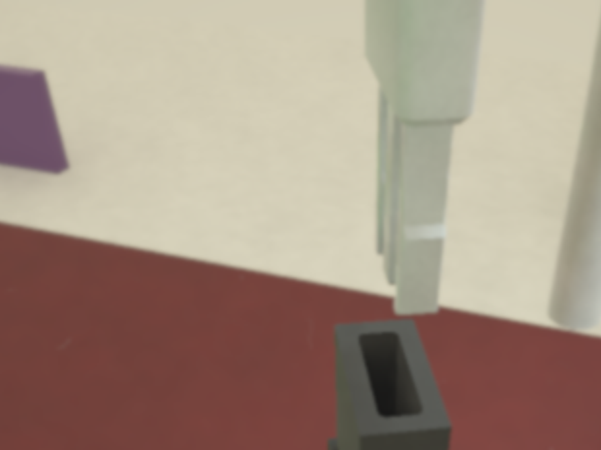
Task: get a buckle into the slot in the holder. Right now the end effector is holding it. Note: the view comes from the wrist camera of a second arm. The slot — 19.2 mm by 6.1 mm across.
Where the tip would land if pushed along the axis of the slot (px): (400, 361)
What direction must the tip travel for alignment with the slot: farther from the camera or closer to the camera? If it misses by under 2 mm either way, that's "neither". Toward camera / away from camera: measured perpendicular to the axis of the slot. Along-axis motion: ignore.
Closer
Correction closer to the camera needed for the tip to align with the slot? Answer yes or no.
Yes
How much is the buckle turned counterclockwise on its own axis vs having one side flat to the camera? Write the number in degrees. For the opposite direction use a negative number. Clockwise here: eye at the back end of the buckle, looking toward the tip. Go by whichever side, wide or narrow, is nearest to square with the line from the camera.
13
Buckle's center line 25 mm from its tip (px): (415, 69)
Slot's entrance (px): (388, 371)
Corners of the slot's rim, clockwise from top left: (356, 334), (397, 330), (424, 414), (378, 418)
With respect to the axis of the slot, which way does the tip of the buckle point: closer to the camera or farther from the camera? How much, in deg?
0°
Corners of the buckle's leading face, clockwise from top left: (374, 248), (411, 246), (438, 311), (396, 314)
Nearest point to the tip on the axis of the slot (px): (392, 288)
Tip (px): (404, 278)
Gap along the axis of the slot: 13.1 mm
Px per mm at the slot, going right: 7.2
